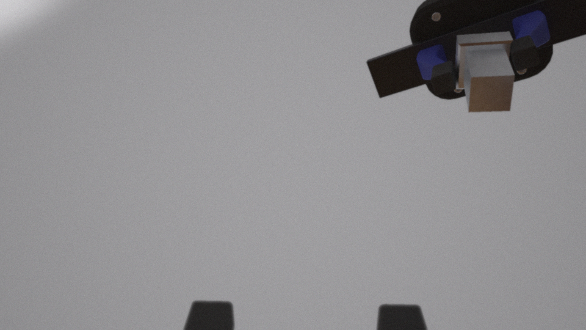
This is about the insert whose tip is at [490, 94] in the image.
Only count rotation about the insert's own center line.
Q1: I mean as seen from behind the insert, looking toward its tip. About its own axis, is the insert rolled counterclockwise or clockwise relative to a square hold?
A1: Counterclockwise

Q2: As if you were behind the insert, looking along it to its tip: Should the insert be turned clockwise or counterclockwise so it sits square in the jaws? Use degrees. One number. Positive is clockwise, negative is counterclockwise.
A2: +17.6

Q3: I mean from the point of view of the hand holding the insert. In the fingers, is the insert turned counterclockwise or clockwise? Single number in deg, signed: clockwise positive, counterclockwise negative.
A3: -17.6
